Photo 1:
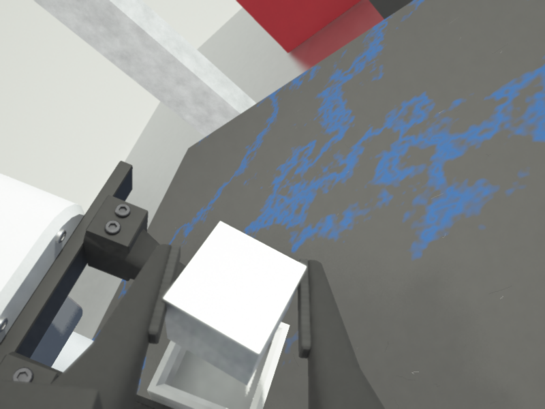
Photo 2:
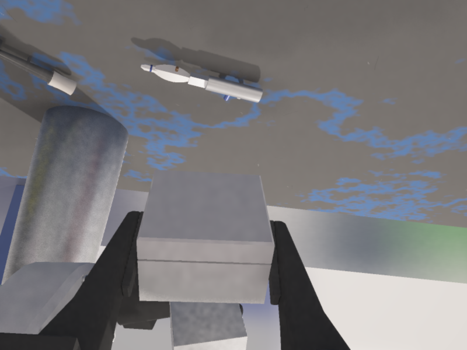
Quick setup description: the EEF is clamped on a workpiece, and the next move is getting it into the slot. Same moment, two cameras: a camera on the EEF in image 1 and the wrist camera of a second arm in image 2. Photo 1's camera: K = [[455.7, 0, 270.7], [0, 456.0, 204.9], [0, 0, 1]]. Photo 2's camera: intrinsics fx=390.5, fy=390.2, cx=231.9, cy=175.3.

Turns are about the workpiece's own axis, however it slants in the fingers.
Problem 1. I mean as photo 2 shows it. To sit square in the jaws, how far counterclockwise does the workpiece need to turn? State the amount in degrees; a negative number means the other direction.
-24.0
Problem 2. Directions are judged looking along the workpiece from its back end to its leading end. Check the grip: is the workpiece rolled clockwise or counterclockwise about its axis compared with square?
clockwise
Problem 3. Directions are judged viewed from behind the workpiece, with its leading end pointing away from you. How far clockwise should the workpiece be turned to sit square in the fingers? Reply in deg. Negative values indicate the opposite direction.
-24.0
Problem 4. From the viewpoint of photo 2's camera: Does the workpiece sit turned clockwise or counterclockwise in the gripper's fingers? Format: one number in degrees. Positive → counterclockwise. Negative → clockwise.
24.0
